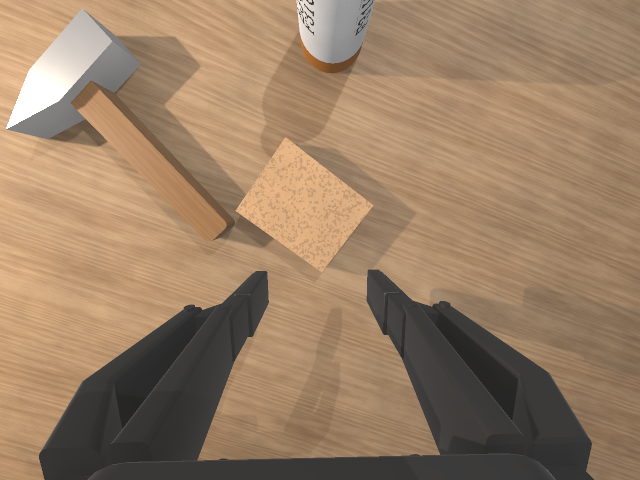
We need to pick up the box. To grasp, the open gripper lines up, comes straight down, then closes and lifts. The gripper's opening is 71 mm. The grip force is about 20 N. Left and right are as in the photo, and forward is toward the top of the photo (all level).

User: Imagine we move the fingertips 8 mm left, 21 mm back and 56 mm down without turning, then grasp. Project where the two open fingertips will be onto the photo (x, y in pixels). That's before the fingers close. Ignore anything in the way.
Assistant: (272, 287) and (345, 286)

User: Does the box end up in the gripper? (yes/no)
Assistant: no

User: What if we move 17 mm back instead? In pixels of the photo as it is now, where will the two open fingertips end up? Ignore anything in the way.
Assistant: (269, 310) and (366, 308)

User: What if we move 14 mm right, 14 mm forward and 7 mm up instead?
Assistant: (286, 272) and (390, 270)

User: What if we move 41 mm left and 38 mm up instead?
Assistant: (178, 313) and (307, 311)

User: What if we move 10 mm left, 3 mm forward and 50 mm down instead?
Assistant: (269, 264) and (345, 263)

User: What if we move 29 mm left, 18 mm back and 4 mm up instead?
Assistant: (227, 313) and (326, 312)

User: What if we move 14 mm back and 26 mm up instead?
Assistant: (260, 324) and (375, 322)
